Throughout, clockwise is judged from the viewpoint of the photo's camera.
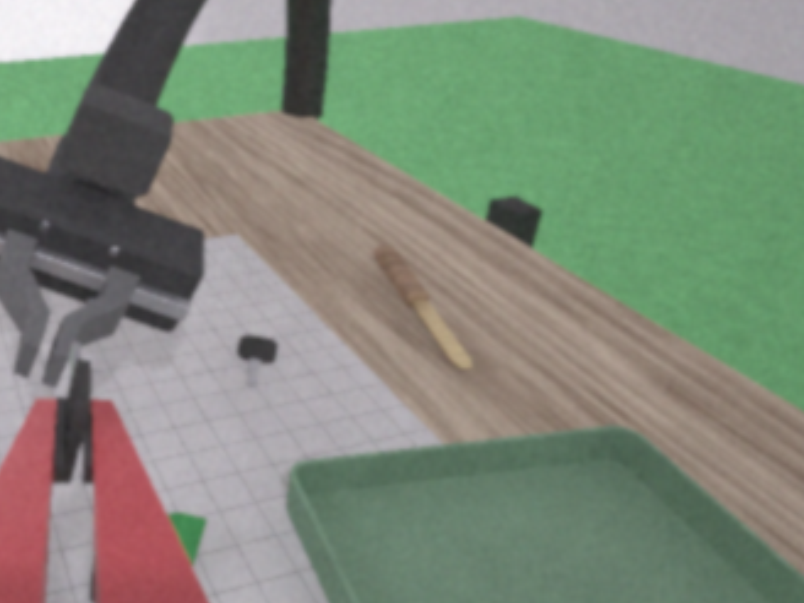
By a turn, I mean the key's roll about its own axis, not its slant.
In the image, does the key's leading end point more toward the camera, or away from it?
away
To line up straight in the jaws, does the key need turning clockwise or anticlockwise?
anticlockwise
